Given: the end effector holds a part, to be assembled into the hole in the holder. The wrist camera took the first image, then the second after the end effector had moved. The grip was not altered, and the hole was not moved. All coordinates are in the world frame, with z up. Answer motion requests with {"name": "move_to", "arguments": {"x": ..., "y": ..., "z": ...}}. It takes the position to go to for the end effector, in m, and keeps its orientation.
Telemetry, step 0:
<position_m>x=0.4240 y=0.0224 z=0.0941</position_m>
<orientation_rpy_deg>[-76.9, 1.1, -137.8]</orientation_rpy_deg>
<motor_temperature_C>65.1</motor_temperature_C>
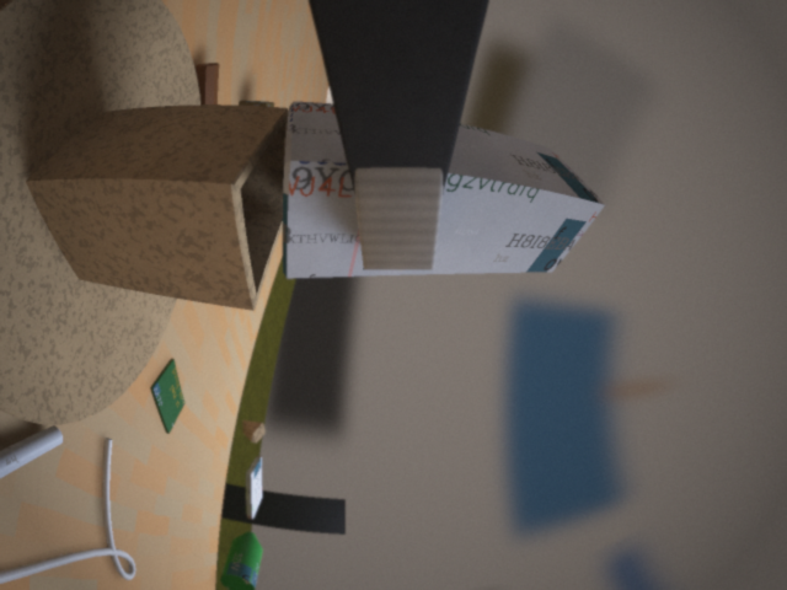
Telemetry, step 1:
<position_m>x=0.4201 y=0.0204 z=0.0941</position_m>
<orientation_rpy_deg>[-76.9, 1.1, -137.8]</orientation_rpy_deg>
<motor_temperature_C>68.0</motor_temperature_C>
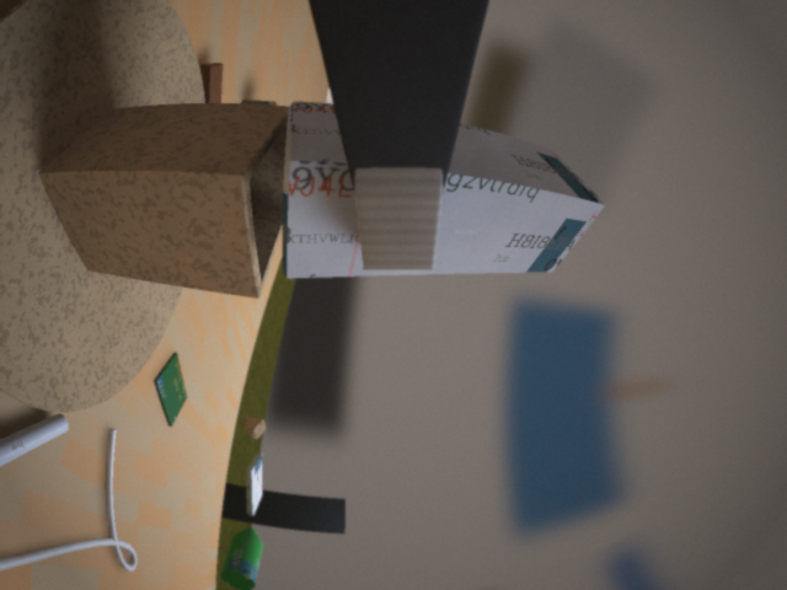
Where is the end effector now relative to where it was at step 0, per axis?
x=-0.0039 y=-0.0020 z=0.0000
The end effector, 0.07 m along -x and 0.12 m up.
{"name": "move_to", "arguments": {"x": 0.3501, "y": 0.0204, "z": 0.2141}}
